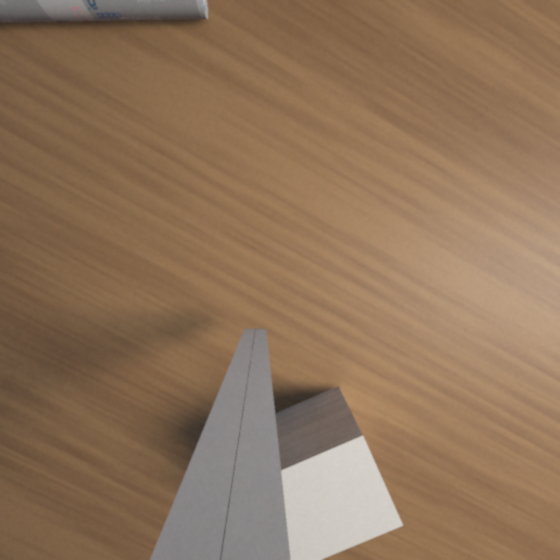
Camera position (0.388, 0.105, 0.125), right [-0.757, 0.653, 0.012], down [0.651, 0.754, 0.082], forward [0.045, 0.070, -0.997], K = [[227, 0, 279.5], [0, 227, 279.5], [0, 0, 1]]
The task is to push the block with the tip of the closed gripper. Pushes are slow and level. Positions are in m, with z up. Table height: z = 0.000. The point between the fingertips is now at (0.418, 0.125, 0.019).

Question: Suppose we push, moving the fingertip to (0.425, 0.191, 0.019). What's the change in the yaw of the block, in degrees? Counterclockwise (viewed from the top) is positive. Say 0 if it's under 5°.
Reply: -28

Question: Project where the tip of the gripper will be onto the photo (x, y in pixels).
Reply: (333, 439)

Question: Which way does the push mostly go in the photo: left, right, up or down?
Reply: down

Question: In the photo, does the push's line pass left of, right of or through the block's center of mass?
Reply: Right of it
